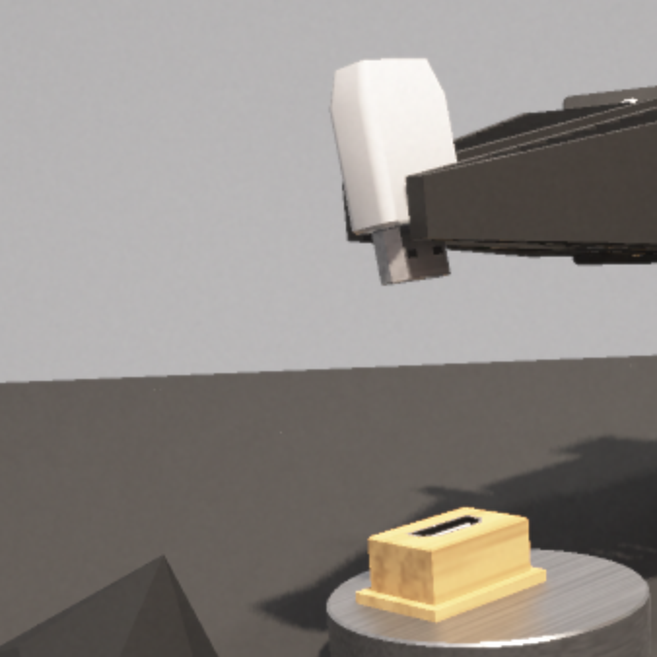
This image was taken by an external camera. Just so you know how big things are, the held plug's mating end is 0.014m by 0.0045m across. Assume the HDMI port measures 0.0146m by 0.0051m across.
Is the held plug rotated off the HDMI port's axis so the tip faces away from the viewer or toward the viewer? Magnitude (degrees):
Toward, 8°
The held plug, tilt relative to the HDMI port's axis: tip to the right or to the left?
Right
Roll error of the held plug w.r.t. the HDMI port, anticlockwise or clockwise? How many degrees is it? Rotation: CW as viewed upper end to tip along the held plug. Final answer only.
0°
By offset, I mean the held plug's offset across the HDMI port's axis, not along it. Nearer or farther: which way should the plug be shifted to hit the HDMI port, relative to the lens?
Farther
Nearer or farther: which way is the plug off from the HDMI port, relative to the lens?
Nearer
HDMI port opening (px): (448, 526)
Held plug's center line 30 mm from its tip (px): (387, 99)
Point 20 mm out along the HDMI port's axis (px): (442, 415)
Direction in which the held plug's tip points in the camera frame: [0.18, 0.98, 0.11]
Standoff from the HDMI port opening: 44.2 mm
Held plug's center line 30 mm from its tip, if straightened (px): (409, 94)
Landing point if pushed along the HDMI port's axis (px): (435, 534)
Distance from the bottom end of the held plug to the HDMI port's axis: 5.3 mm
